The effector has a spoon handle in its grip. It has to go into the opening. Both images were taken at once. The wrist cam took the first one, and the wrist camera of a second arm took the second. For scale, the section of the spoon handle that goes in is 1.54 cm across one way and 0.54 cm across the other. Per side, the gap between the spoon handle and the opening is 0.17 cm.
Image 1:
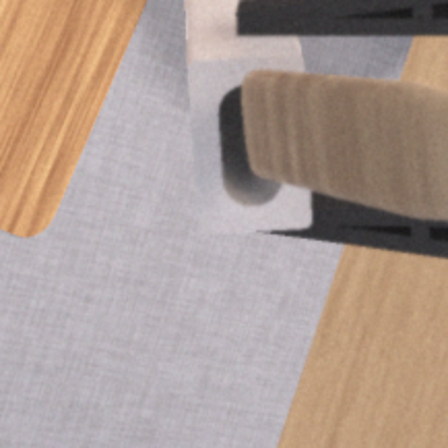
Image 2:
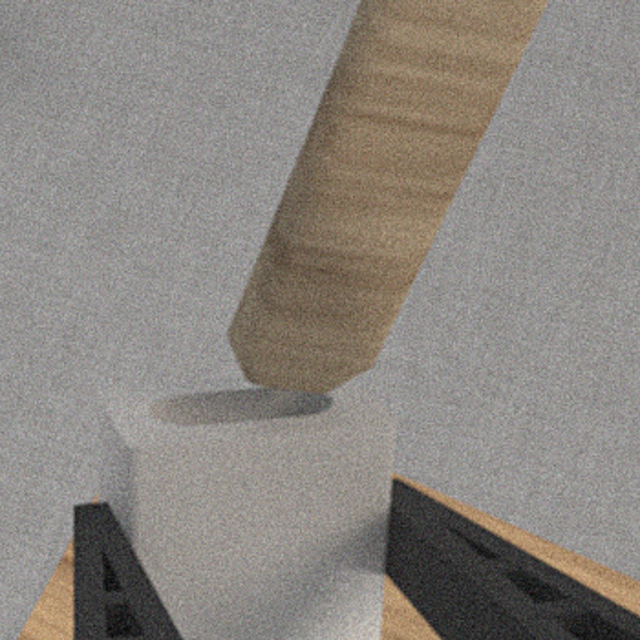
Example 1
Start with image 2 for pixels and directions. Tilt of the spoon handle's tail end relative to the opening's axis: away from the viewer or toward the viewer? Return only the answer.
Toward
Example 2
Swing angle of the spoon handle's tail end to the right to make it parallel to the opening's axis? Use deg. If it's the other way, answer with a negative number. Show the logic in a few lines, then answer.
Leading end at (286, 380)
30 mm back along its center line: (406, 108)
If it were straight, that would be at (298, 73)
The difference has a component of 107.4 px to the right
At about 11.5 px/mm, that's 107.4 / 11.5 = 9.3 mm
Its tail end leans asin(9.3 / 30) = 18° that way, so its leading end points to the left
Answer: -18
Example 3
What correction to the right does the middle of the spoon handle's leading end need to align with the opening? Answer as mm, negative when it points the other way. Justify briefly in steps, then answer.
Leading end at (286, 380), opening at (240, 405)
Gap along the axis ≈ 2.5 mm
Pushed straight in, it lands at (285, 404)
Its miss has a component of 45.2 px to the right
Scale that way ≈ 10.19 px/mm
Offset = 45.2 / 10.19 = 4.4 mm
Answer: -4.4
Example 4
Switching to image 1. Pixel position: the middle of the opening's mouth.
(250, 146)
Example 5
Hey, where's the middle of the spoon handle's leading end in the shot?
(254, 122)
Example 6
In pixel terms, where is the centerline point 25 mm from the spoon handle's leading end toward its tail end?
(315, 132)
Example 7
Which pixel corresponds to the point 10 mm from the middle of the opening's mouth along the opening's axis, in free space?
(253, 170)
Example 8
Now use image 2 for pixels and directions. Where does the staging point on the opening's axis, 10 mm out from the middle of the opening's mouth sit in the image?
(242, 310)
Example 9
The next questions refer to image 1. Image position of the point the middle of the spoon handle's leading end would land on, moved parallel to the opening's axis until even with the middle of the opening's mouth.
(253, 116)
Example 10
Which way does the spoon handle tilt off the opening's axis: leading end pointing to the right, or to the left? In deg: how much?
Left, 17 degrees
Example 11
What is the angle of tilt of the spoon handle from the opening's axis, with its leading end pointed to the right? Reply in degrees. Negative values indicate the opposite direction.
-17
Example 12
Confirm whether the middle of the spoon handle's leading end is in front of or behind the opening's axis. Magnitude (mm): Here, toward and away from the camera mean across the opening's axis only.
In front, 4.3 mm
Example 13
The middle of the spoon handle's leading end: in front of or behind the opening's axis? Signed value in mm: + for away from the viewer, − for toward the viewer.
-4.3
